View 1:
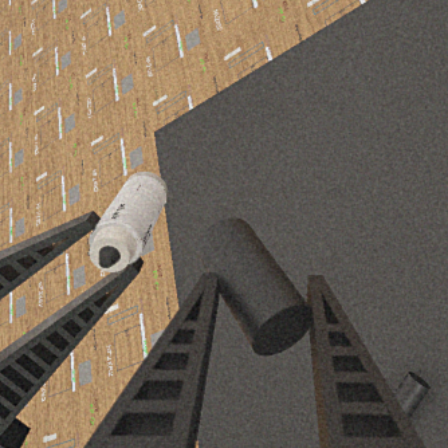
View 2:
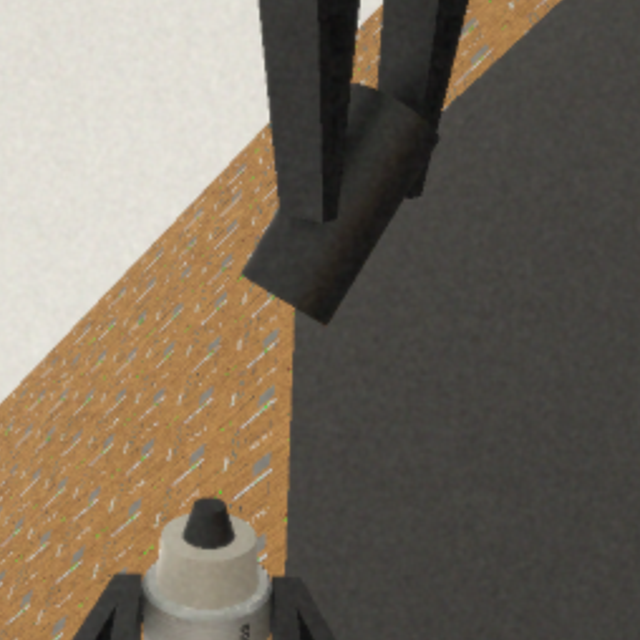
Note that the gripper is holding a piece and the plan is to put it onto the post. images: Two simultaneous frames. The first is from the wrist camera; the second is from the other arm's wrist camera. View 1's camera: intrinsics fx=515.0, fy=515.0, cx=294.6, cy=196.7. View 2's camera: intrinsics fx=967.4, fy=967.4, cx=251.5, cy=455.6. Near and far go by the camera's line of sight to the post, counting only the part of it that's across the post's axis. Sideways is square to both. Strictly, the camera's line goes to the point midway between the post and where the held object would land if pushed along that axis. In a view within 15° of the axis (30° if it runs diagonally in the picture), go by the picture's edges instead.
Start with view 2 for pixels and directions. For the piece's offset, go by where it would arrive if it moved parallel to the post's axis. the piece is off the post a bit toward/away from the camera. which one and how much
away, 43.2 mm

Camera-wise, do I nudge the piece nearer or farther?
nearer

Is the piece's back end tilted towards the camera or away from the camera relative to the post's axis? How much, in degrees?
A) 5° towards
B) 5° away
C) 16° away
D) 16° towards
C

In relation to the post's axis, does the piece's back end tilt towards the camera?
No

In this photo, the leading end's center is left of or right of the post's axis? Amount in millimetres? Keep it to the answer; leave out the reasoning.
Right, 9.8 mm

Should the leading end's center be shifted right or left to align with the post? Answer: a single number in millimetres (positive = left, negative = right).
9.8

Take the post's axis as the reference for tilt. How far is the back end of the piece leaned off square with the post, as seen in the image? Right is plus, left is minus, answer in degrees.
28°

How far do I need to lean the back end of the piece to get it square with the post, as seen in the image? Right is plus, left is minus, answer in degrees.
-28°
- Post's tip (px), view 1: (105, 262)
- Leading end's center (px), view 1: (224, 241)
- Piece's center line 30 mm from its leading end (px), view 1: (273, 314)
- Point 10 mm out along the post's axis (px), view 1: (95, 279)
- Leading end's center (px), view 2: (283, 300)
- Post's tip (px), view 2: (209, 504)
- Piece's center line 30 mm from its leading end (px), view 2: (376, 143)
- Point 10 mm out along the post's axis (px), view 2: (211, 439)
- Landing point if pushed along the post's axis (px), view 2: (277, 389)
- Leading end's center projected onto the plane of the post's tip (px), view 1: (228, 217)

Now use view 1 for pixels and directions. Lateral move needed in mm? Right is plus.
-31.1 mm
